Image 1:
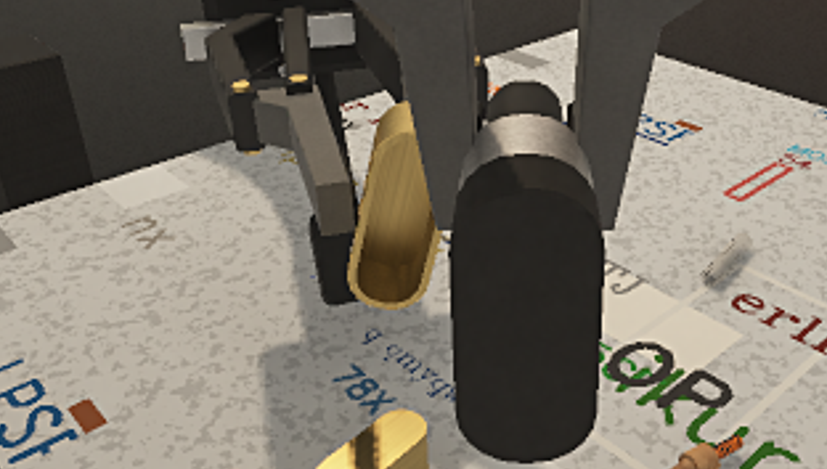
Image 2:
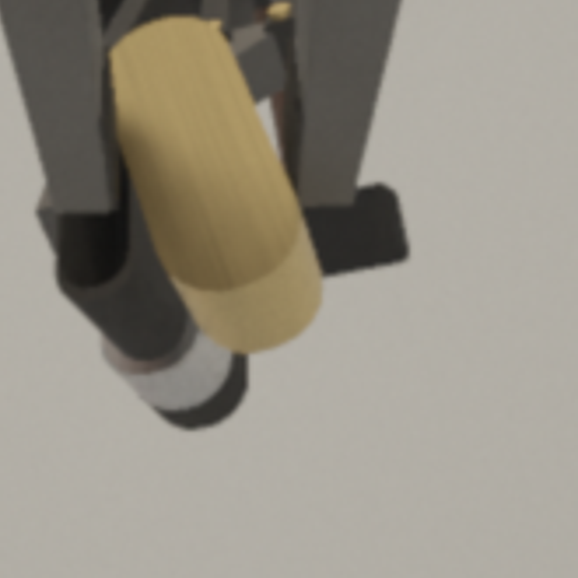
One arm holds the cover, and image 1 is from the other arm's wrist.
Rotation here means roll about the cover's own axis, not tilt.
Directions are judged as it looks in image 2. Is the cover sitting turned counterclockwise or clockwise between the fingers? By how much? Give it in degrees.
16 deg counterclockwise
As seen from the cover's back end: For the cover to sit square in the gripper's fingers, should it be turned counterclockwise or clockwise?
clockwise
